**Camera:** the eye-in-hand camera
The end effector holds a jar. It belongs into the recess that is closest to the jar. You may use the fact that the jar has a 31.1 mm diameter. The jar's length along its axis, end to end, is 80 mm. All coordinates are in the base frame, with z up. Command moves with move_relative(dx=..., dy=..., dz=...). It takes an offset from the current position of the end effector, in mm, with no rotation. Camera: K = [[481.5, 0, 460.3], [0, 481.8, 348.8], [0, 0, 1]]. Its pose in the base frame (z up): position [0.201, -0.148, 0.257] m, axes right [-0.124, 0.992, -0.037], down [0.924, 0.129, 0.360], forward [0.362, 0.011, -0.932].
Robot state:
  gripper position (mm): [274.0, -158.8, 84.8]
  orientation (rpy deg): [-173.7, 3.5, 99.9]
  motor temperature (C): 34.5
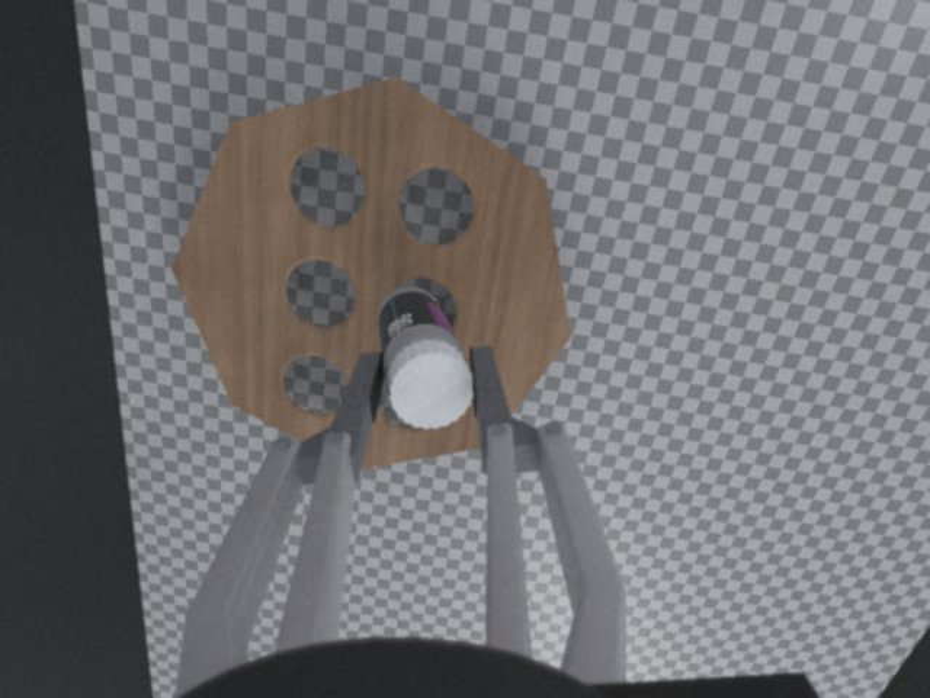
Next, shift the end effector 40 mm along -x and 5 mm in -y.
move_relative(dx=-40.0, dy=-5.0, dz=0.0)

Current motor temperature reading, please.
34.5 C
